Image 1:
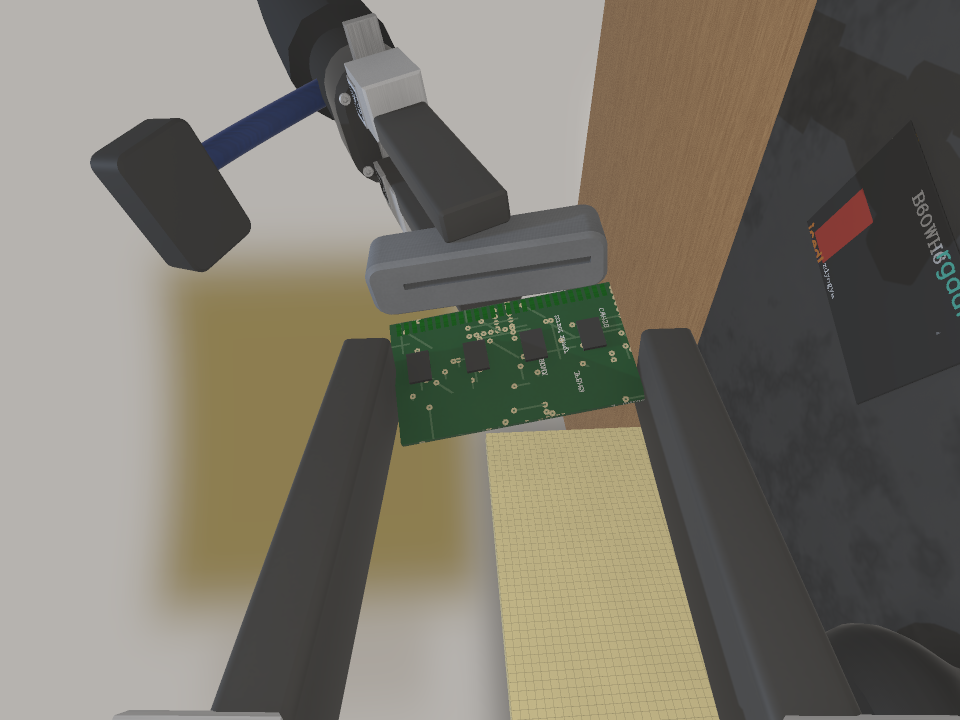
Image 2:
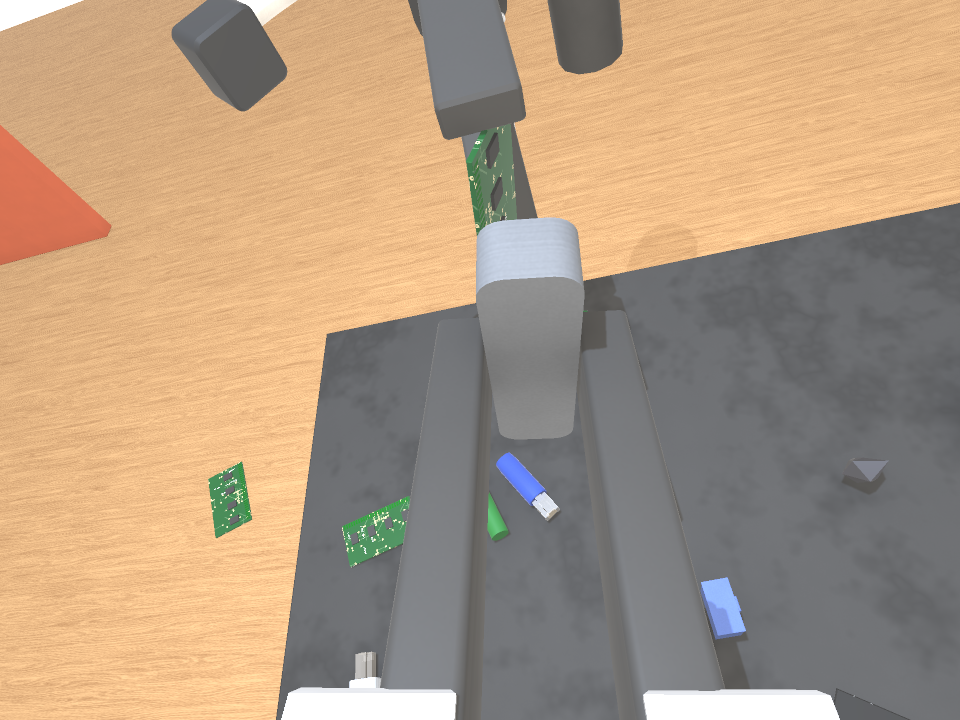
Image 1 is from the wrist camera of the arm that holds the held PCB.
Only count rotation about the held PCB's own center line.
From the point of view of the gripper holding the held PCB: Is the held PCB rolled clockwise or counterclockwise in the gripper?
Counterclockwise
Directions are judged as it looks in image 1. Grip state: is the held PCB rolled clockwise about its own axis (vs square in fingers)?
No
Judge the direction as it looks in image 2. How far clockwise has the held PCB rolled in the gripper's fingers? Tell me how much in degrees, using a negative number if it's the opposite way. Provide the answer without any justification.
3
